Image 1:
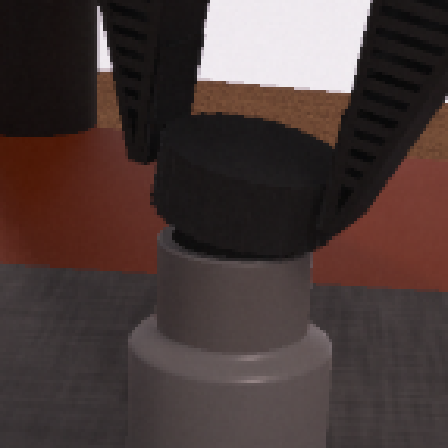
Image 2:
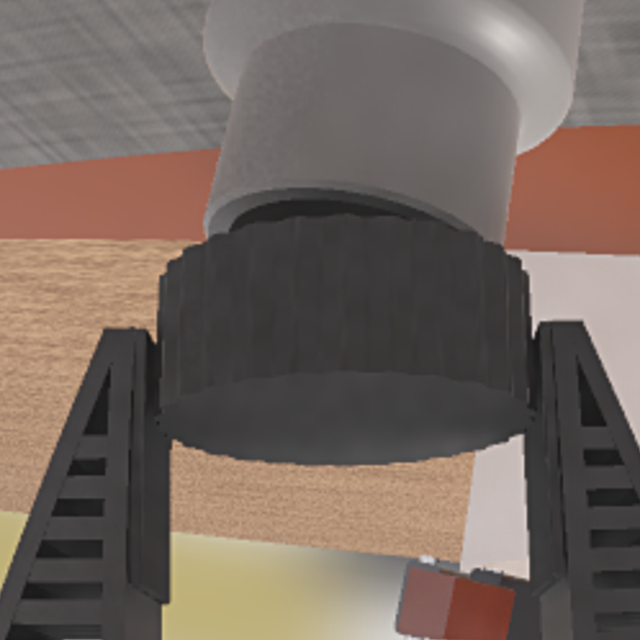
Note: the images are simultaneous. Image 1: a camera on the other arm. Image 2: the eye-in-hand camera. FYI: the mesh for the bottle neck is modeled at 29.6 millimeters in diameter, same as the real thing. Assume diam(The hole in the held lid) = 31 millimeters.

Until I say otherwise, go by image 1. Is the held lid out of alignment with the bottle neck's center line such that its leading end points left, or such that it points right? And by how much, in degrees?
Left, 8.1°
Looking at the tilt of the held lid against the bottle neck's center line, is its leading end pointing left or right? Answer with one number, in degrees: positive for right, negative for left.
-8.1
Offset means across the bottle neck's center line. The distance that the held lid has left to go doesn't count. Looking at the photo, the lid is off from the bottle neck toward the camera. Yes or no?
No
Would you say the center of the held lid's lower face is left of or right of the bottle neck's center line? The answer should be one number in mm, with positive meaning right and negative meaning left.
+1.1
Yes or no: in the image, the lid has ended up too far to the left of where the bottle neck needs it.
No
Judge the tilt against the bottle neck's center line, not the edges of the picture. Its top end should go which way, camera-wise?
Away from the camera.
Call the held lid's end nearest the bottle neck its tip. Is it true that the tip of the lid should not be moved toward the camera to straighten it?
No
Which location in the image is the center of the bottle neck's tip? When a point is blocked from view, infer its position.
[236, 237]
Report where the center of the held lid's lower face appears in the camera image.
[243, 213]
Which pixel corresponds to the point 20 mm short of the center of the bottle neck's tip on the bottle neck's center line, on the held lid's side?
[240, 134]
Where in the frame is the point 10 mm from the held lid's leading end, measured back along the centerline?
[253, 165]
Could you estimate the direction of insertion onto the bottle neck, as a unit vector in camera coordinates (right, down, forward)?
[-0.07, 0.92, 0.38]
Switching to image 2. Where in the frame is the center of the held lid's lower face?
[344, 289]
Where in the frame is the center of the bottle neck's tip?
[349, 257]
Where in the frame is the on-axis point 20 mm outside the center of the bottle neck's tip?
[313, 453]
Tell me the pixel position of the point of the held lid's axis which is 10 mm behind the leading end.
[344, 390]
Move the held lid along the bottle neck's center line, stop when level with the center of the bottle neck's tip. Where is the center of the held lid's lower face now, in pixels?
[351, 249]
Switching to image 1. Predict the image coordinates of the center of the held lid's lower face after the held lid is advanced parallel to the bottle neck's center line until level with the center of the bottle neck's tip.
[242, 235]
